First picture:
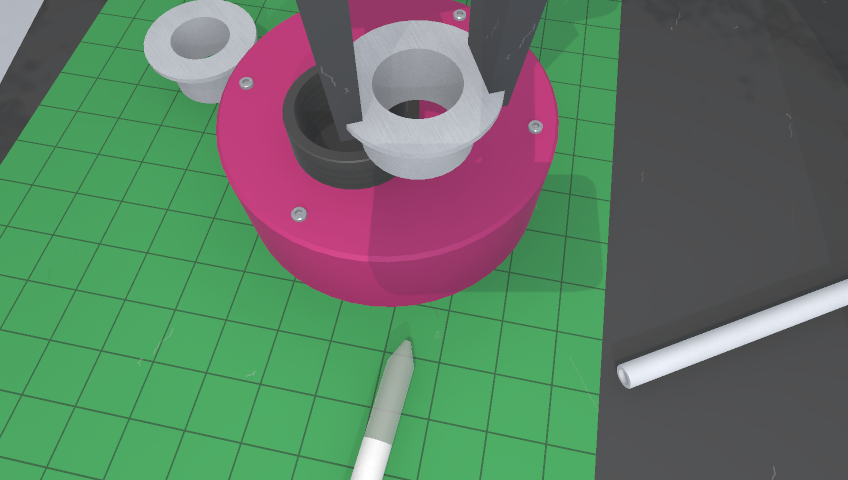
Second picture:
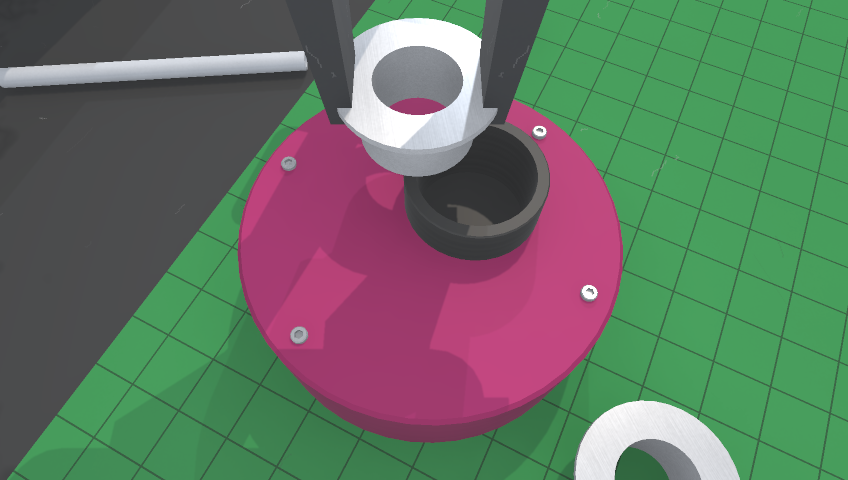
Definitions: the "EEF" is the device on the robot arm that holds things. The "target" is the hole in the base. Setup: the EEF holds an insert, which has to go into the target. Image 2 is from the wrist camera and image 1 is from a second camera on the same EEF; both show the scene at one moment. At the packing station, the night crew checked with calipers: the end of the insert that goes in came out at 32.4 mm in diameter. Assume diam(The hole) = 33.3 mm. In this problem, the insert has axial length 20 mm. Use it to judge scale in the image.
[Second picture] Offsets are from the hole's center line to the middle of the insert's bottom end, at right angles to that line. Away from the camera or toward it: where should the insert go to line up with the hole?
Toward it
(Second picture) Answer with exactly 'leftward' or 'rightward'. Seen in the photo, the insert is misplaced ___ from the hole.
leftward
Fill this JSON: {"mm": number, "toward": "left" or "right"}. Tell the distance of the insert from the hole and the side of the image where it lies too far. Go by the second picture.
{"mm": 17.5, "toward": "left"}
